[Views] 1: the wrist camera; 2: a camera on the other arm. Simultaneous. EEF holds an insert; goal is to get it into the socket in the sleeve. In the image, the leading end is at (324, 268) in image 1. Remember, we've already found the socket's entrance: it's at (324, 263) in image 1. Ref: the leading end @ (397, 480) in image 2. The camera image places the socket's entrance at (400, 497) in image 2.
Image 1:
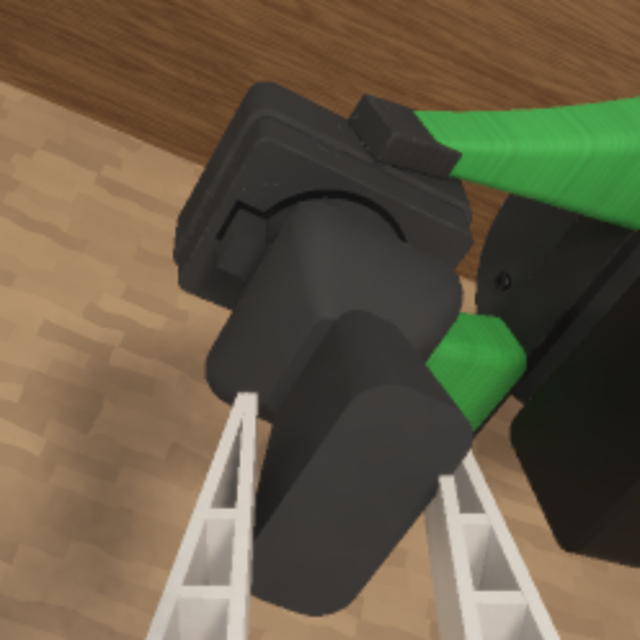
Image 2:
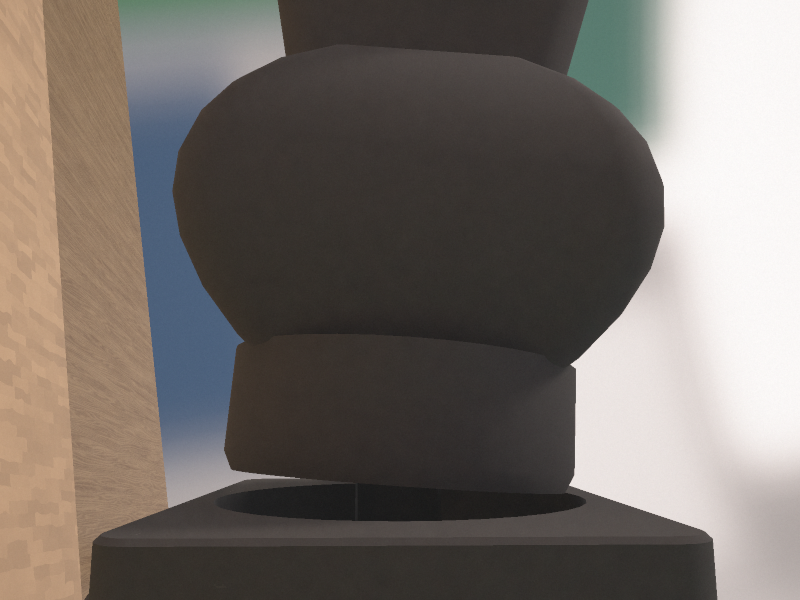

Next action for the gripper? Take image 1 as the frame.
Swing the insert's rear end 4.8° to the far side, pivoting on its leading end. Then guide it straight in.
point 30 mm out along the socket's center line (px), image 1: (334, 356)
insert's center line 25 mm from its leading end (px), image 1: (331, 335)
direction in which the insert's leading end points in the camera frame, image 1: [-0.03, -0.50, 0.86]
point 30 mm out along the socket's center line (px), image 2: (399, 186)
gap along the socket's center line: 1.5 mm
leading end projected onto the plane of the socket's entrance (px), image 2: (397, 497)
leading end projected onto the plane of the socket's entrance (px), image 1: (324, 264)
